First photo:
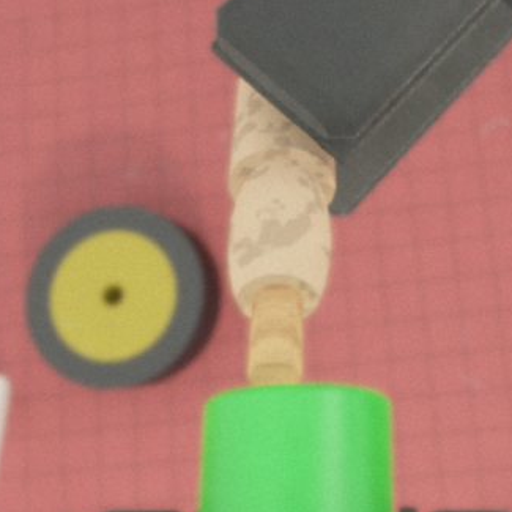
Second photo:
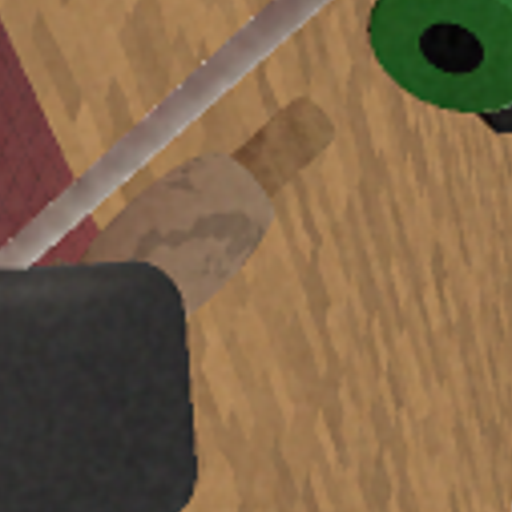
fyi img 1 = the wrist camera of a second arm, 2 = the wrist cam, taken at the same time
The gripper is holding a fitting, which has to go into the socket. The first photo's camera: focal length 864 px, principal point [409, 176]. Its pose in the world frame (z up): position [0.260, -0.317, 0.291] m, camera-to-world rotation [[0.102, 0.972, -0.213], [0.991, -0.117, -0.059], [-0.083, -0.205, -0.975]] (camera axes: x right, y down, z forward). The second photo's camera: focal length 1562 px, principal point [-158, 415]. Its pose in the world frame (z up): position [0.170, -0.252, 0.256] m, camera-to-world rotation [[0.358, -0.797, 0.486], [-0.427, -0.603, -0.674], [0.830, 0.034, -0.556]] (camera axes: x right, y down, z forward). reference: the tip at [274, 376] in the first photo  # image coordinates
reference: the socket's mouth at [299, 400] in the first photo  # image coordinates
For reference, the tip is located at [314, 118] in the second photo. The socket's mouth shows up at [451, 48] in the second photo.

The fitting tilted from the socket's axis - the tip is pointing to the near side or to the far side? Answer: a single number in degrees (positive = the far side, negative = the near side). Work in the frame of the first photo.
-22
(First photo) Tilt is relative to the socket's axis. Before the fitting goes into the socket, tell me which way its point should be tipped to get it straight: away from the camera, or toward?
Away
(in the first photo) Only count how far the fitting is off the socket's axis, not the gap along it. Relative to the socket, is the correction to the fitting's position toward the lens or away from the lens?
Toward the lens
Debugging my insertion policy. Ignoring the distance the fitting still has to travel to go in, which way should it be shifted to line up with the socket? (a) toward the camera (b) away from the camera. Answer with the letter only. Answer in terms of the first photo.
a
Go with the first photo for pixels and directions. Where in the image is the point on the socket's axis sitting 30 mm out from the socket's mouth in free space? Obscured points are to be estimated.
[305, 39]
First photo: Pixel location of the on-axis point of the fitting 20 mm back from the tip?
[281, 204]
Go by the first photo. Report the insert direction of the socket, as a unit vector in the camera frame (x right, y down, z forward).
[0.04, 0.91, -0.42]
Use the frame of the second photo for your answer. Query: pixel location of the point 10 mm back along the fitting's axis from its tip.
[220, 204]
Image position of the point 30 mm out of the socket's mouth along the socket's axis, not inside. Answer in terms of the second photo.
[265, 351]
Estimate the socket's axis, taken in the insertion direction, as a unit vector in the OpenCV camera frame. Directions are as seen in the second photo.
[0.55, -0.74, 0.38]
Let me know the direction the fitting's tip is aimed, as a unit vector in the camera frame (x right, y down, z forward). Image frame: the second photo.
[0.74, -0.67, 0.07]
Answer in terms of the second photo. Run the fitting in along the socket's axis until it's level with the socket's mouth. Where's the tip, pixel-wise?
[336, 85]
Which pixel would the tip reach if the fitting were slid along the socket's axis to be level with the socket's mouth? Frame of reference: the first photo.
[273, 425]
